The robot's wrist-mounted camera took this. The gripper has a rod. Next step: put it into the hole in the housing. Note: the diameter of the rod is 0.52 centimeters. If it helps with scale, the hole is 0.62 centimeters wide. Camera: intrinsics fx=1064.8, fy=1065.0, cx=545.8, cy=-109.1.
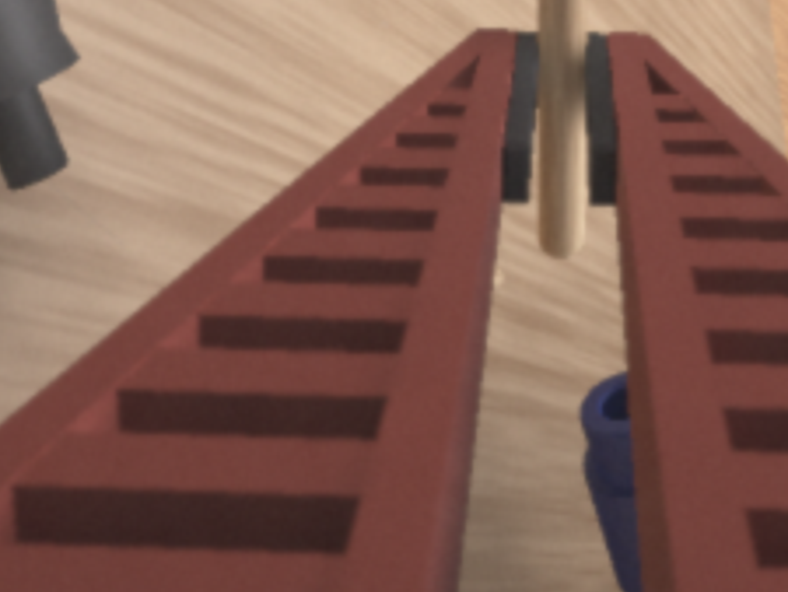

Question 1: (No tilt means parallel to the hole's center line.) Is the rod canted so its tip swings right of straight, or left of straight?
Left
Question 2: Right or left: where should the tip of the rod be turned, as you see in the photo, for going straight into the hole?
right
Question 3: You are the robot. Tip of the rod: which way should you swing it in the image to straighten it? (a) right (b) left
a
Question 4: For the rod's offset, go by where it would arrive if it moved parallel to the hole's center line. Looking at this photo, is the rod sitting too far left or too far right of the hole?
It's sitting too far left.
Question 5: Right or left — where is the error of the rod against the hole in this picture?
Left
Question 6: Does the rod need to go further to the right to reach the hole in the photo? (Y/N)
Y
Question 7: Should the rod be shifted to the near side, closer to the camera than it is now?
No
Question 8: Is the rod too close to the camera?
Yes.
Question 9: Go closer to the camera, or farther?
Farther.
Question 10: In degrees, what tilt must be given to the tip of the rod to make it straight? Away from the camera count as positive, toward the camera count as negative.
-3°
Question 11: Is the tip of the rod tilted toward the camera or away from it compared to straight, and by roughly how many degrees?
Away from the camera, 3°
